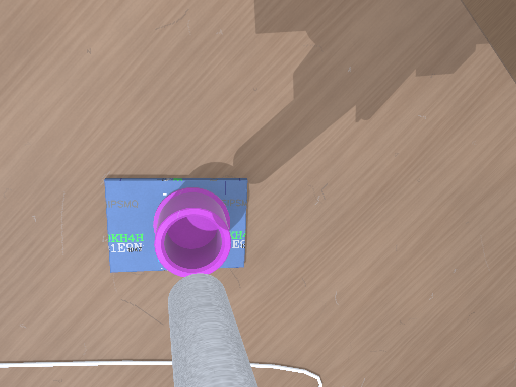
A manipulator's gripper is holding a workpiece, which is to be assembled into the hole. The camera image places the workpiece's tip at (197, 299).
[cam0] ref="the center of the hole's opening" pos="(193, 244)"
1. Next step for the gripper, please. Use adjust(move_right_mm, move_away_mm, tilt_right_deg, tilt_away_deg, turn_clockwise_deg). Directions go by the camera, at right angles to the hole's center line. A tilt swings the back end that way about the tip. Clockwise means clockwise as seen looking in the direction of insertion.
adjust(-0.3, -2.9, -4, -1, 0)
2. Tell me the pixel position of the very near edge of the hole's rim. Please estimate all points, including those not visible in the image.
(191, 217)
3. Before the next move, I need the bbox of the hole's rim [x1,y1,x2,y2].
[164, 217, 221, 270]
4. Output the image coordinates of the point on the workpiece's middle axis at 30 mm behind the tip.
(210, 363)
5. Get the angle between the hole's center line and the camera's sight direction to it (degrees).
23.3°
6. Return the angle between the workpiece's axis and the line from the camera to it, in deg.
32.3°
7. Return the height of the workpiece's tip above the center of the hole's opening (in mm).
38.2 mm
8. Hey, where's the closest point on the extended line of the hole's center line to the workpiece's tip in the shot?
(196, 291)
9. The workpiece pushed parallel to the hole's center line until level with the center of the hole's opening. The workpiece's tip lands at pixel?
(194, 250)
